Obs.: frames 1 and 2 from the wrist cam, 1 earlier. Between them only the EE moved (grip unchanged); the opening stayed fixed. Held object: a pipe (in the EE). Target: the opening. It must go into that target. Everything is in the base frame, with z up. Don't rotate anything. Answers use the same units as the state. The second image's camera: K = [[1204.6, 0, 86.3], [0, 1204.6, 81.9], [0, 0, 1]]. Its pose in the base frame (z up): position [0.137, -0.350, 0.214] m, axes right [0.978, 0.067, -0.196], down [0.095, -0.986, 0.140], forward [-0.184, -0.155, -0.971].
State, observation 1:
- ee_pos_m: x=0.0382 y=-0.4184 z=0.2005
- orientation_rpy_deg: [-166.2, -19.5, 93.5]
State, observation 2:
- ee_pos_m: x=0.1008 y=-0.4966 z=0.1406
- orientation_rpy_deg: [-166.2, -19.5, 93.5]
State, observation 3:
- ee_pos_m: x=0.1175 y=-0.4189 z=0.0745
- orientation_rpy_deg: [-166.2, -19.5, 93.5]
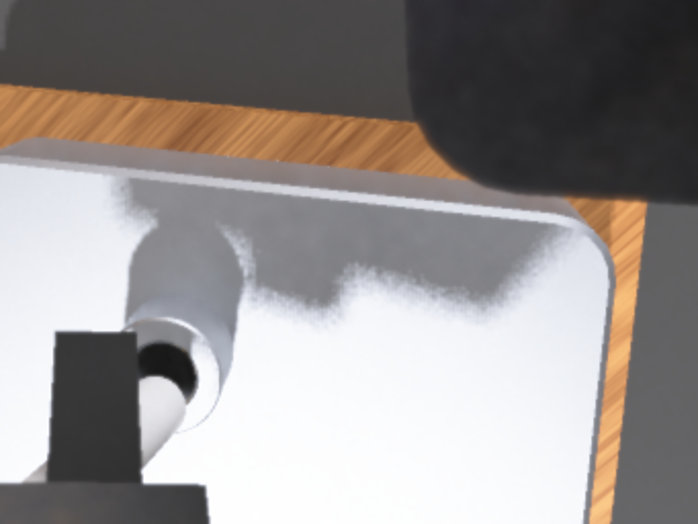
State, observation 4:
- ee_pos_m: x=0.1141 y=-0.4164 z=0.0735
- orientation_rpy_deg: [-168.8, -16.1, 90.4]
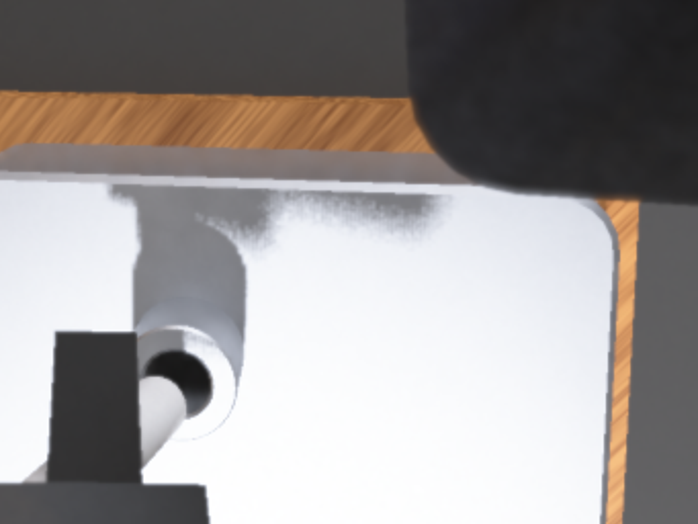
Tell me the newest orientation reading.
[-168.8, -16.1, 90.4]
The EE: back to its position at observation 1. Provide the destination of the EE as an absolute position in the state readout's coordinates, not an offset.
x=0.0382 y=-0.4184 z=0.2005
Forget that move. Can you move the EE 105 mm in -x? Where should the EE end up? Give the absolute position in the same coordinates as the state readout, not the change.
x=0.0091 y=-0.4164 z=0.0735
